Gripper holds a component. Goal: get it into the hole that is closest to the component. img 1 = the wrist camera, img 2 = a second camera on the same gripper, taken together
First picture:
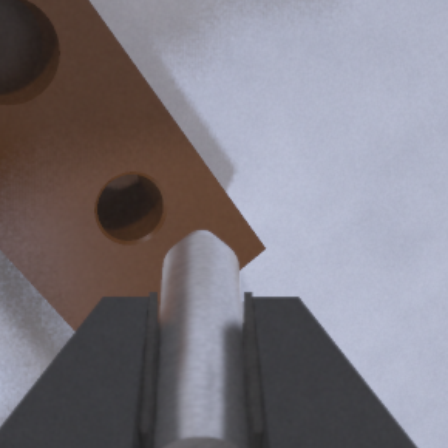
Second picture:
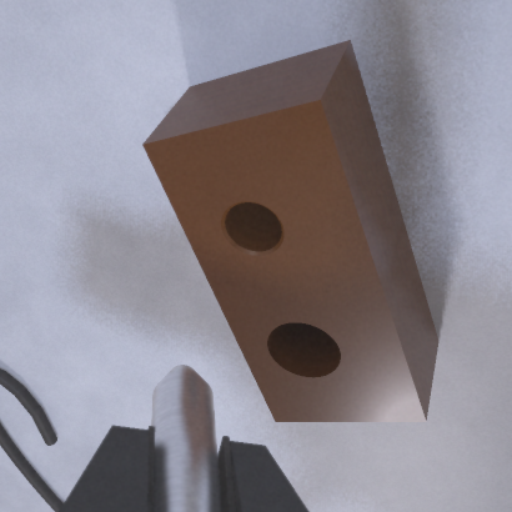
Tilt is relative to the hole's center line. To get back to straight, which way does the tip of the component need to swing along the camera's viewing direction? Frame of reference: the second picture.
Toward the camera
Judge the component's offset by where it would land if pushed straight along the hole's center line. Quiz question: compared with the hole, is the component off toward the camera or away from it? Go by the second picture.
Away from it
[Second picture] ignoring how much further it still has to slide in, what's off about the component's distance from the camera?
it's too far
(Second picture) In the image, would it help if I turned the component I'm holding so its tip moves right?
Yes
